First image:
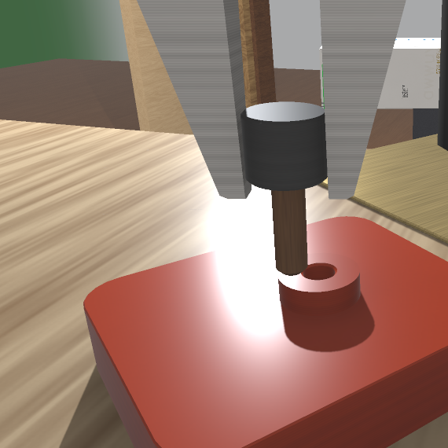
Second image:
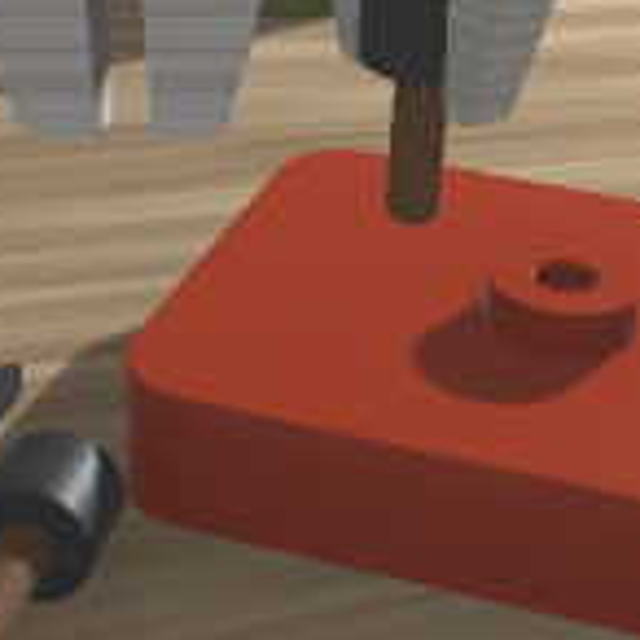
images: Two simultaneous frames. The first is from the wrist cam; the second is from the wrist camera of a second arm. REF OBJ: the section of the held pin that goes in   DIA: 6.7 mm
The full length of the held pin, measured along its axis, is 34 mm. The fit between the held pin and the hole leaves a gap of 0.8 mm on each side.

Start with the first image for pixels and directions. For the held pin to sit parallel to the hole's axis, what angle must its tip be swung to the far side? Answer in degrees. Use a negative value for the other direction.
-1

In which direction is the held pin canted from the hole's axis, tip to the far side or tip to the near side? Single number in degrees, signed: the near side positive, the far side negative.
-1

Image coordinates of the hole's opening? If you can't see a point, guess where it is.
(319, 271)

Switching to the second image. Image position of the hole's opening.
(565, 275)

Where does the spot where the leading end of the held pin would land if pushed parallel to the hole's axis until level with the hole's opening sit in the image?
(404, 313)

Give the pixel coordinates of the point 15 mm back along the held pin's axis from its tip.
(420, 106)

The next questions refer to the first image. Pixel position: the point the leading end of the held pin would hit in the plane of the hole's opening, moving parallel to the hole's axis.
(295, 326)

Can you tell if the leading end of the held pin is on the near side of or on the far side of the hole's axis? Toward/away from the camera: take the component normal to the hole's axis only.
near side

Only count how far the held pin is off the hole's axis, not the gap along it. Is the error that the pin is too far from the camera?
No

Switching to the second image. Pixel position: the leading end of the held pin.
(411, 216)

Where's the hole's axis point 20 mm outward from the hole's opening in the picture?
(582, 139)

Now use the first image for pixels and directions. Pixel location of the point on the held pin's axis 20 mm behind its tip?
(287, 181)

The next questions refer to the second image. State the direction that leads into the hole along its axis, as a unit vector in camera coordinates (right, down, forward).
[-0.08, 0.91, 0.41]

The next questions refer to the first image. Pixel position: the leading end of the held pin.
(292, 270)

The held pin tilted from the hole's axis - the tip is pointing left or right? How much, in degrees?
1° left

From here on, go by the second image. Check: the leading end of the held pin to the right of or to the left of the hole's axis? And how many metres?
0.020 m left

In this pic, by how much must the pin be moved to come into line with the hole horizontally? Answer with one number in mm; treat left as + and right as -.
-20 mm
